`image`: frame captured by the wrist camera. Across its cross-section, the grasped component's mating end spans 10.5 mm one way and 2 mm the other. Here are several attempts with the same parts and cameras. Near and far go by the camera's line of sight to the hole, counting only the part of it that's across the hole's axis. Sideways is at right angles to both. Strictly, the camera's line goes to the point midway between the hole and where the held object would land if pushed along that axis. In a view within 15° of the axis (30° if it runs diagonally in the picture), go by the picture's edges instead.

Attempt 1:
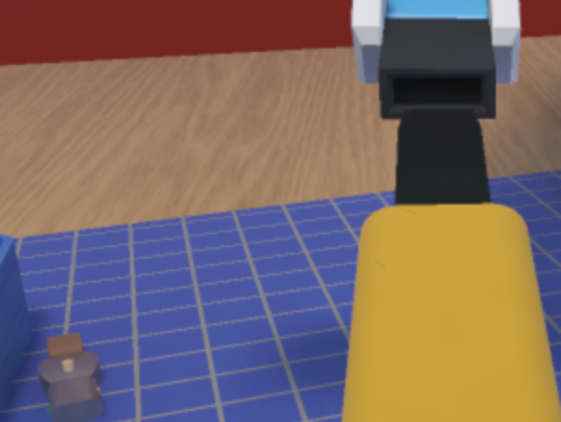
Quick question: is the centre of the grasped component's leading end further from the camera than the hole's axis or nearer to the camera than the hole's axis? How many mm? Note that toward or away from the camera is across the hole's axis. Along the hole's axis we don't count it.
Nearer, 1.7 mm

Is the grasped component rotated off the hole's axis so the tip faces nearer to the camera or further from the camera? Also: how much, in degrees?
Further, 0.1°

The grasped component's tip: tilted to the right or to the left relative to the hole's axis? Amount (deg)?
Left, 0.8°
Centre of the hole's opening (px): (438, 93)
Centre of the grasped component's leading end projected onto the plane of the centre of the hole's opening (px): (438, 82)
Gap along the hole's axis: 11.9 mm

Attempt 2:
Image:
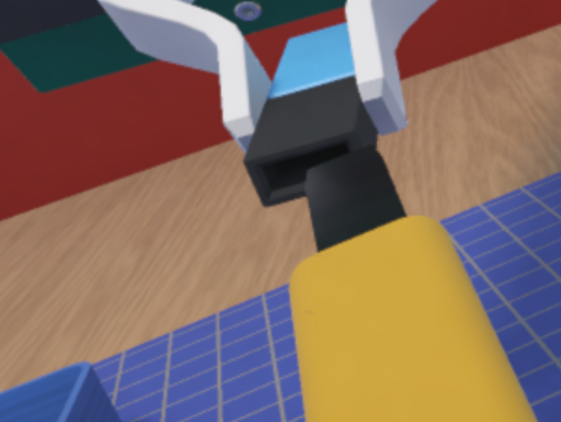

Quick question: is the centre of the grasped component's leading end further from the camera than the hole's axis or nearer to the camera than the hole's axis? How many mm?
Nearer, 6.7 mm

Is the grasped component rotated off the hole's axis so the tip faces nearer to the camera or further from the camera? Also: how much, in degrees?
Further, 7.1°

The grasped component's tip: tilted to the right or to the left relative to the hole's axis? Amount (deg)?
Left, 8.0°
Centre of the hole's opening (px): (308, 169)
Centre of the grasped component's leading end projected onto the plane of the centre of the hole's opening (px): (346, 133)
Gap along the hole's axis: 9.5 mm

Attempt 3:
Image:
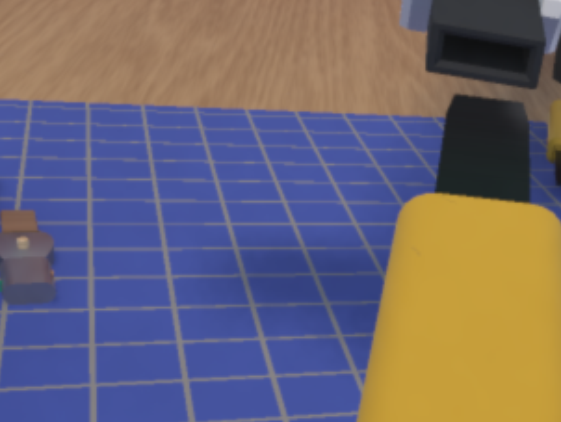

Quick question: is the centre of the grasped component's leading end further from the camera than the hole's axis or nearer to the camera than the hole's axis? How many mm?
0.0 mm

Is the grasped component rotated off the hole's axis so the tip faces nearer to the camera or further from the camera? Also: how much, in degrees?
Further, 2.7°

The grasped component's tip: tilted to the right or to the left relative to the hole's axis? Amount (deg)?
Right, 2.6°
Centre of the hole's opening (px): (485, 56)
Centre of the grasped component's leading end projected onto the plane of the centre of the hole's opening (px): (485, 56)
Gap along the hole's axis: 16.1 mm

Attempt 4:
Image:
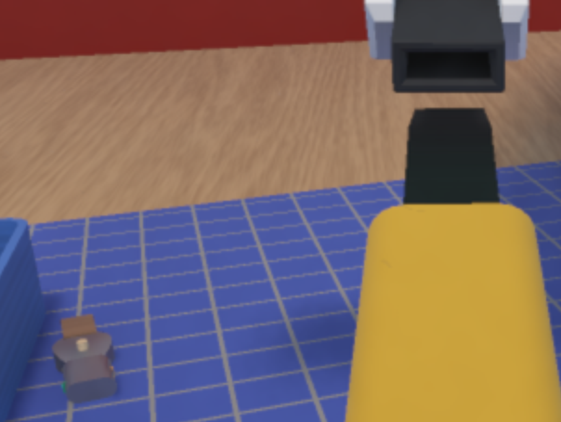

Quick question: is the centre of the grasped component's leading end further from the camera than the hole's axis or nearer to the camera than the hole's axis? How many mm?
0.0 mm

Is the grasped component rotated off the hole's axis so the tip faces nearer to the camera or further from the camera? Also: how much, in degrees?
0.0°

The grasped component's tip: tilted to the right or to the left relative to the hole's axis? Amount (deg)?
0.0°
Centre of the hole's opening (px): (448, 67)
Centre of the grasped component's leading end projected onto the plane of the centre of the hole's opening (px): (448, 67)
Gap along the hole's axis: 18.4 mm

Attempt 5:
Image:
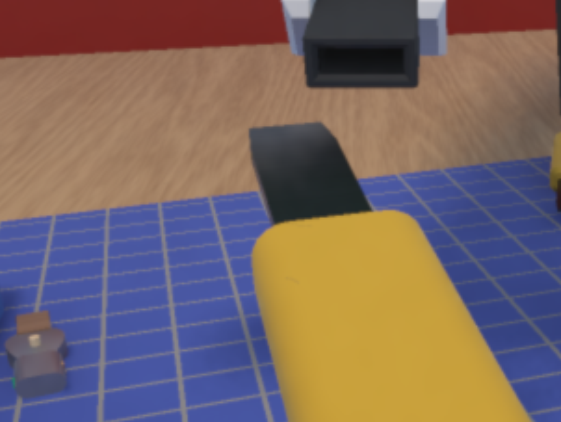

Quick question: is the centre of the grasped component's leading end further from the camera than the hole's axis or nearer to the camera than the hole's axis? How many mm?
Further, 3.1 mm

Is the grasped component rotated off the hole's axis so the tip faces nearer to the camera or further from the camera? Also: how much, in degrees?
Further, 5.2°

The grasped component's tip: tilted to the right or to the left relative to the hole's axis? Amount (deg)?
Left, 13.3°
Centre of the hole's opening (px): (361, 62)
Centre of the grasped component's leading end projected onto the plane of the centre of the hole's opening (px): (304, 67)
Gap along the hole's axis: 24.4 mm

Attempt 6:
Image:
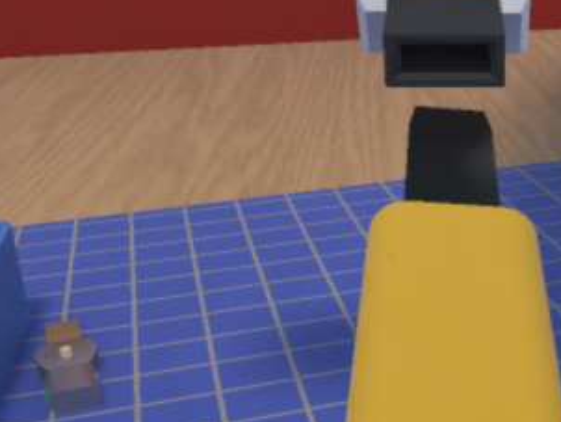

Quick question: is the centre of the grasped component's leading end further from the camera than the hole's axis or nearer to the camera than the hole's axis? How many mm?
Further, 4.5 mm

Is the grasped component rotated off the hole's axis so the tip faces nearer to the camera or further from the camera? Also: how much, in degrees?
0.0°

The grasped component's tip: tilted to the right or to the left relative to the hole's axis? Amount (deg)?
0.0°
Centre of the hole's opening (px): (445, 60)
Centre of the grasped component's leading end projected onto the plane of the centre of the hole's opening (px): (449, 91)
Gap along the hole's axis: 7.9 mm

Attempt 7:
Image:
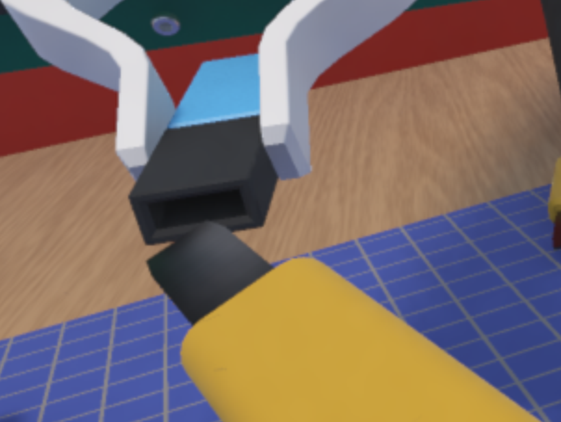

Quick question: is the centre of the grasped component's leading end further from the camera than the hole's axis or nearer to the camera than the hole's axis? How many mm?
Nearer, 0.2 mm

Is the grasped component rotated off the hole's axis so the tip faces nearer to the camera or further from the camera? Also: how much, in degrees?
Further, 21.8°

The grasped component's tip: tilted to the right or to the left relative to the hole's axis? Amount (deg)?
Left, 16.4°
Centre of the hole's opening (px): (196, 212)
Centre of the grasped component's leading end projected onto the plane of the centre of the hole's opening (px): (193, 209)
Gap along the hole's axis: 10.2 mm

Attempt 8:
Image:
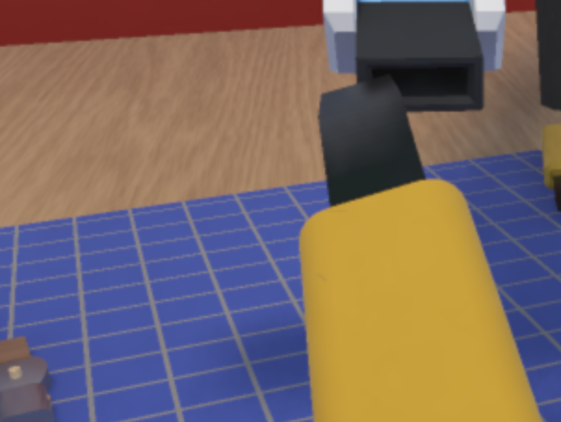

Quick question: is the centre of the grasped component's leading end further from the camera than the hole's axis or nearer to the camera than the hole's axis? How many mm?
Nearer, 0.2 mm

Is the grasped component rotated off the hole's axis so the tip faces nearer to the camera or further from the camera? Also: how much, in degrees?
Nearer, 1.7°

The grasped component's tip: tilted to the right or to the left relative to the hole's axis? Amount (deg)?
Left, 4.8°
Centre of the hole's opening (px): (421, 84)
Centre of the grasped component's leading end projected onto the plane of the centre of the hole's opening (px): (356, 83)
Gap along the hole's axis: 1.3 mm
